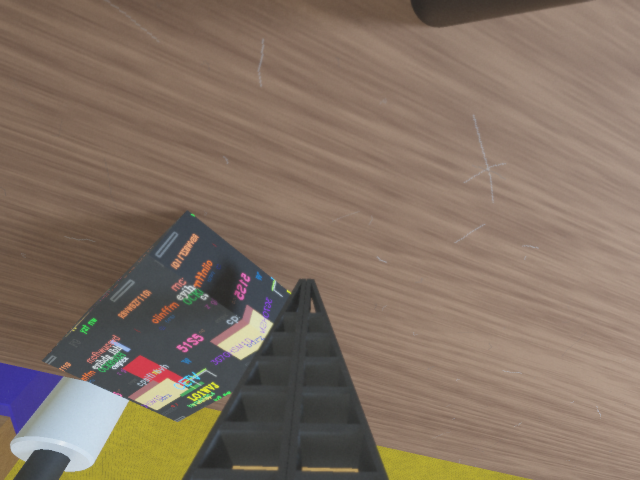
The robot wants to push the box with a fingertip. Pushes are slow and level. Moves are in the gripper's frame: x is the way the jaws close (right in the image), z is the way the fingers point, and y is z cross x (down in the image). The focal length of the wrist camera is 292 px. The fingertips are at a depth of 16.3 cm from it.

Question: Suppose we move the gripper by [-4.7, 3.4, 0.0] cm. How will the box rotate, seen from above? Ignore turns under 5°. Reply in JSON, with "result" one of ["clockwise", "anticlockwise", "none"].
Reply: {"result": "none"}

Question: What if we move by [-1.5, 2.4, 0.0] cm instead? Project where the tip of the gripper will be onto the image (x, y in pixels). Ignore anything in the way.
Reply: [283, 315]

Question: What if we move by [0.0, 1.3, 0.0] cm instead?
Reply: [307, 302]

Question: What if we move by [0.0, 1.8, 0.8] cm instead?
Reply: [308, 297]

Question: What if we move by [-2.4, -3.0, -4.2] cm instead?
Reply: [237, 300]
